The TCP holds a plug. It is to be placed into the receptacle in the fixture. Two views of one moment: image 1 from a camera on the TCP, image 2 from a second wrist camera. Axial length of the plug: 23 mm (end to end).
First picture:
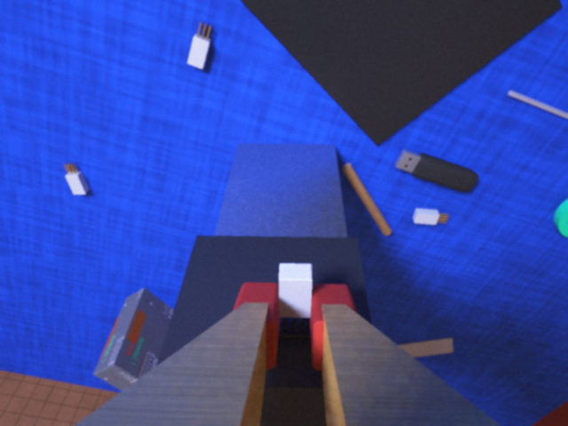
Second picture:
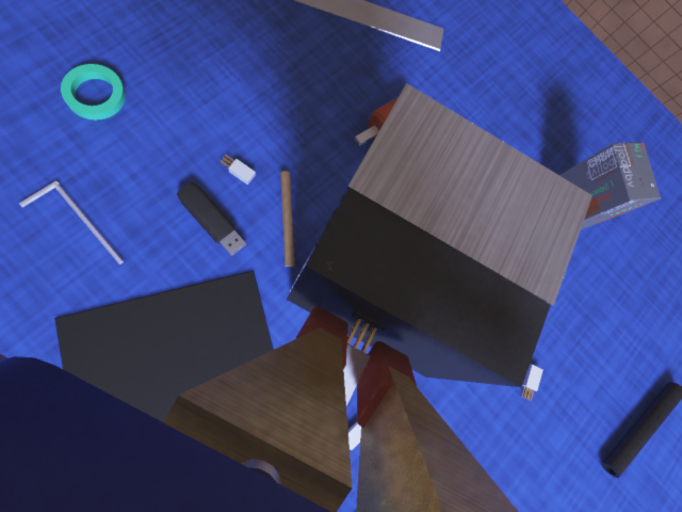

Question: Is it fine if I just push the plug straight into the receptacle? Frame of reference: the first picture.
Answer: Yes. It's lined up and straight, so push it straight in.
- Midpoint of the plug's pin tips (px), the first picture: [294, 326]
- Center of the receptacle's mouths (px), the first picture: [294, 326]
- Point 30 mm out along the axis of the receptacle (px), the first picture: [294, 253]
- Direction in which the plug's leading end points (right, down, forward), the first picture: [0.01, 0.79, 0.61]
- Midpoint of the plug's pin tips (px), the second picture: [366, 324]
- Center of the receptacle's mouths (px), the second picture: [367, 323]
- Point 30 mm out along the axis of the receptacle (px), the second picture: [317, 425]
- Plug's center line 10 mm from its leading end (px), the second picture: [350, 356]
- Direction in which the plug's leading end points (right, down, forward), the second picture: [0.46, -0.84, 0.30]
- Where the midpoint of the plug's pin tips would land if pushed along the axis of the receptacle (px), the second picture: [366, 323]
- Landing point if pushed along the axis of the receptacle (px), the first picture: [294, 326]
